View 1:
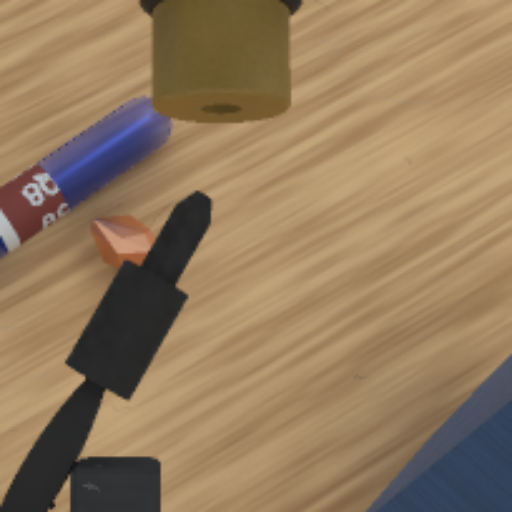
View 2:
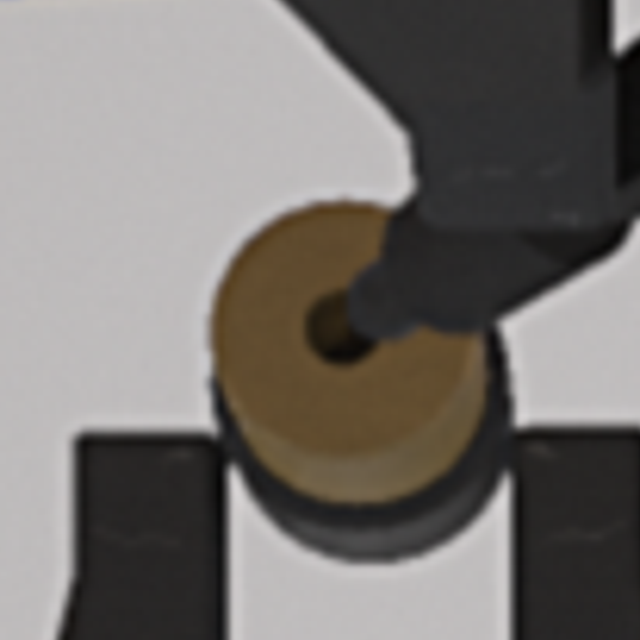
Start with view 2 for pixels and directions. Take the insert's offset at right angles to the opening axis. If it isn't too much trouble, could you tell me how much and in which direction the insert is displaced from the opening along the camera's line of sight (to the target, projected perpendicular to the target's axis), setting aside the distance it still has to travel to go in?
2.7 mm toward the camera

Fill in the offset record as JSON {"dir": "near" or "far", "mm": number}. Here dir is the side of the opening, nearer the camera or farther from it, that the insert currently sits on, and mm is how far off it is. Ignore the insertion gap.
{"dir": "near", "mm": 2.7}

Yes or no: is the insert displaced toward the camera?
Yes

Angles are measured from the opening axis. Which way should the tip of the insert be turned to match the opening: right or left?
Right

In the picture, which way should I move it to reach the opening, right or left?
left

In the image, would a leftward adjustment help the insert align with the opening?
Yes

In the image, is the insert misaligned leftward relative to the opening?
No
